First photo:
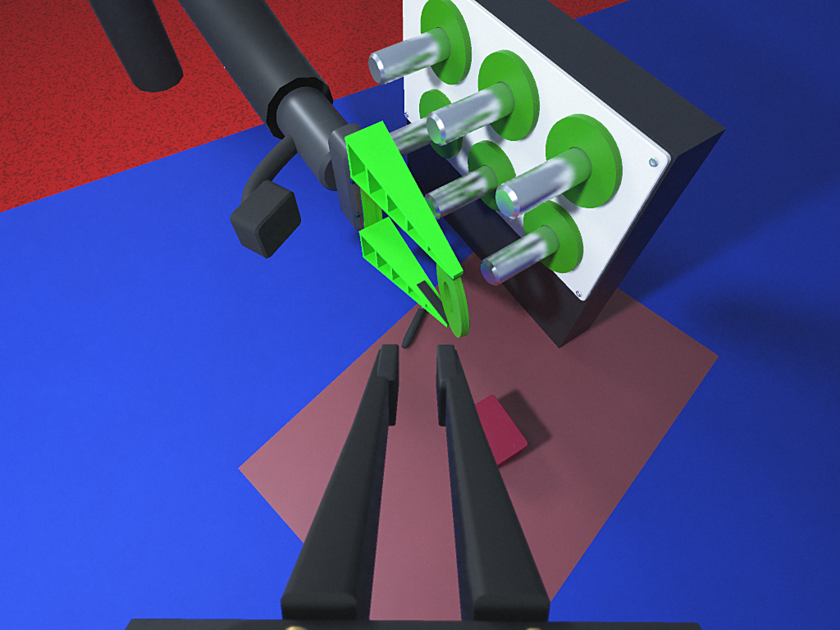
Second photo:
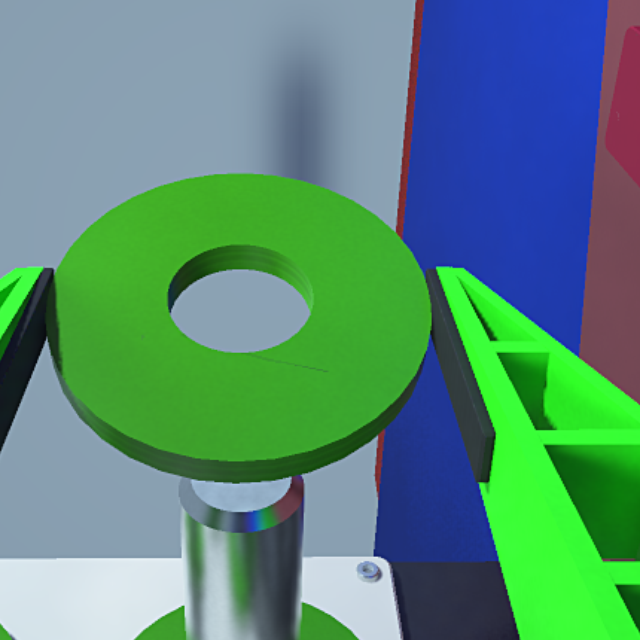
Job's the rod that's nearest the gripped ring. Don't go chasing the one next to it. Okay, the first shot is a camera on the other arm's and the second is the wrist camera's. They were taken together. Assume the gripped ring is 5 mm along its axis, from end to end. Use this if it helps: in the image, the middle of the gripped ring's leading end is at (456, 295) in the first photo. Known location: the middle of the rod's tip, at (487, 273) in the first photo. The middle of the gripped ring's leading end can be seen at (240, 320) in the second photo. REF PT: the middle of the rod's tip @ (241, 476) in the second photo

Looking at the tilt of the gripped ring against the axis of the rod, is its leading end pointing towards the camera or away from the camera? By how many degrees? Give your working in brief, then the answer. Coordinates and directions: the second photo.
If it were straight, the gripped ring would be seen about 59° from end-on
It's seen about 41° from end-on
Its tail end leans 59 - 41 = 18° towards the camera, so its leading end points away from the camera
So: 18° away

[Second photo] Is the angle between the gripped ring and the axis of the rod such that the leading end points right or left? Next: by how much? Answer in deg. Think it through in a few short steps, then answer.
Leading end at (240, 320)
10 mm back along its center line: (240, 270)
If it were straight, that would be at (239, 256)
The difference has a component of 0.4 px right
At about 7.53 px/mm, that's 0.4 / 7.53 = 0.1 mm
Its tail end leans asin(0.1 / 10) = 1° that way, so its leading end points left
So: 1° left

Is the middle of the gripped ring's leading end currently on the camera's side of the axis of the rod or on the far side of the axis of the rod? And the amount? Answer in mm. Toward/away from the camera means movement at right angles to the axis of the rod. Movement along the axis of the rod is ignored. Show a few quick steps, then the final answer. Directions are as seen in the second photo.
The second photo: leading end at (240, 320), rod at (241, 476)
The first photo: leading end at (456, 295), rod at (487, 273)
Let g be the gap along the axis, d the offset away from the second photo's camera, and s the offset to the right in the second photo
s ≈ 0.2 mm
In the second photo it looks 21.1 mm out along the axis: 0.76 g + 0.65 d = 21.1
In the first photo it looks 23.3 mm out along the axis: 0.9 g - 0.19 d + 0.38 s = 23.3
Solving: g = 26.2 mm, d = 1.8 mm
So: 1.8 mm to the far side
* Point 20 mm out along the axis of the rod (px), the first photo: (462, 288)
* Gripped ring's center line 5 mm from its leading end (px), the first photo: (448, 297)
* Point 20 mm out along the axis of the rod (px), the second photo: (240, 364)
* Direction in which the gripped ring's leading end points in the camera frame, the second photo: [-0.03, 0.71, 0.70]
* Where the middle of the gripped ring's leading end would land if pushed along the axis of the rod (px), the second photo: (242, 468)
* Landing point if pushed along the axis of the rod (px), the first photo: (489, 276)

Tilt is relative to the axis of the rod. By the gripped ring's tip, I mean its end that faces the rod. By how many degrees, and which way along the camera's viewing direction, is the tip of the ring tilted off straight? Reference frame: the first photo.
9° toward the camera

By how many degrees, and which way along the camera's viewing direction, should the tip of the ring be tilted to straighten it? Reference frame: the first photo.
9° away from the camera
